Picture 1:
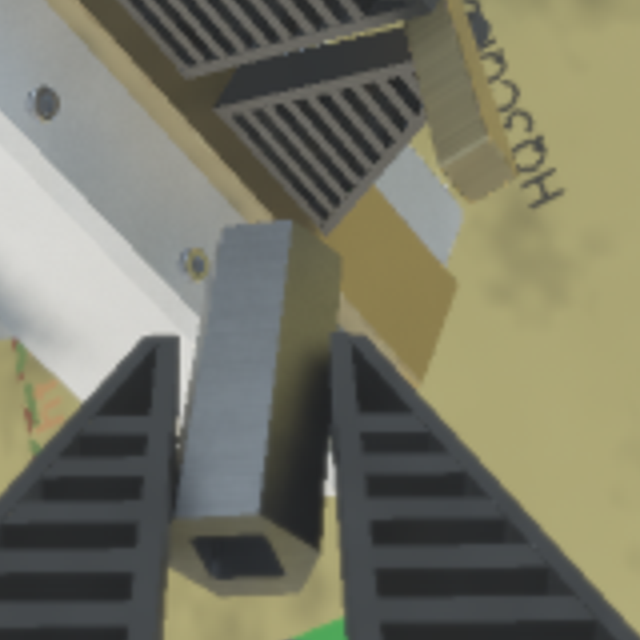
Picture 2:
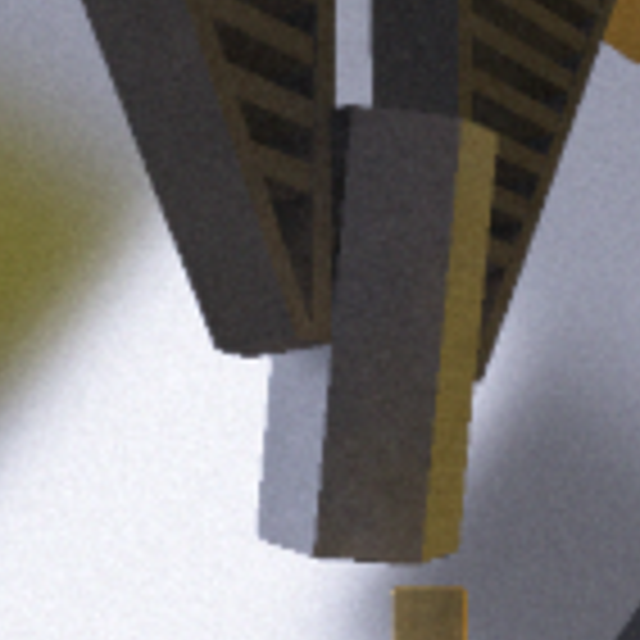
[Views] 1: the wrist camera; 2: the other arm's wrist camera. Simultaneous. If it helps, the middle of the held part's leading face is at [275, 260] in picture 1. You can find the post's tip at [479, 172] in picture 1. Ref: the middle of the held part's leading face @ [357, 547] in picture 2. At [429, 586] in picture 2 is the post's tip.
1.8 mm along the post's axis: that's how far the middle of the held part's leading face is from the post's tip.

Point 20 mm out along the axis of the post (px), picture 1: [518, 311]
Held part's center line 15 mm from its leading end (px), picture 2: [376, 336]
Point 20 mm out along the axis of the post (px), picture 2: [426, 359]
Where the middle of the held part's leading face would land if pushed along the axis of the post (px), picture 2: [358, 573]
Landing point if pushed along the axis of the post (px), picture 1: [274, 249]
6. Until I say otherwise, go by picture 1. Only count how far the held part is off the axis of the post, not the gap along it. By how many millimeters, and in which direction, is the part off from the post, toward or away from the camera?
6.1 mm away from the camera
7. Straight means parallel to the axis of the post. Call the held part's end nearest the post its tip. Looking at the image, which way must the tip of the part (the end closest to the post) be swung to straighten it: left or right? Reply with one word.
left
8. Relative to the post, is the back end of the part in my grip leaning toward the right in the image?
No
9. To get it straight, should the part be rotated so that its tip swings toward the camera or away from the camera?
Away from the camera
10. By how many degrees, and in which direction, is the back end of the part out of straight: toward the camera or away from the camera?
11°, away from the camera
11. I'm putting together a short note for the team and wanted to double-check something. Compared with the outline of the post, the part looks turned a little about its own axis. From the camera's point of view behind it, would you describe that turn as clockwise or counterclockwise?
Clockwise
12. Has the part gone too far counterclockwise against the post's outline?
No
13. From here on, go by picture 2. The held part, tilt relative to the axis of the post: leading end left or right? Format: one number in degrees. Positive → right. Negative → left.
-6
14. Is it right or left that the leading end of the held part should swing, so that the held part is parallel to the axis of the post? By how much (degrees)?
6° right
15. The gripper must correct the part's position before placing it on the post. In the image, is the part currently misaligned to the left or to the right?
To the left
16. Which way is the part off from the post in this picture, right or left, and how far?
Left, 5.5 mm
